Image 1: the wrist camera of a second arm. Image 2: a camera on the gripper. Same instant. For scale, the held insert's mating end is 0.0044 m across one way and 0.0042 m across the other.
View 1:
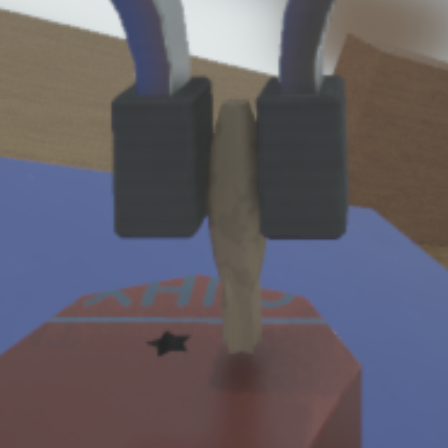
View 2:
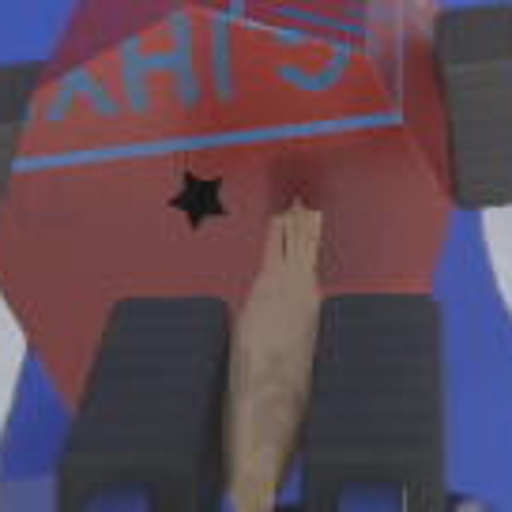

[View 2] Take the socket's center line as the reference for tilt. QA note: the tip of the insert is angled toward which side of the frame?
Right

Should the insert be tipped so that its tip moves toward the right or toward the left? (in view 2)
Its tip should move toward the left.

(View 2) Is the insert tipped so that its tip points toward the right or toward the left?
Its tip points toward the right.

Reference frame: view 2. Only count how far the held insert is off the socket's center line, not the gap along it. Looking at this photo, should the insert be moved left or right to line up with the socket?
It should be moved left.

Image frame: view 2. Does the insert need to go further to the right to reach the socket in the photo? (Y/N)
N

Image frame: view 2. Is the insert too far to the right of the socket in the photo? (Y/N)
Y

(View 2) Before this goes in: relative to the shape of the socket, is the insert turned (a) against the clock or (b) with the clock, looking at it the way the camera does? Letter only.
b
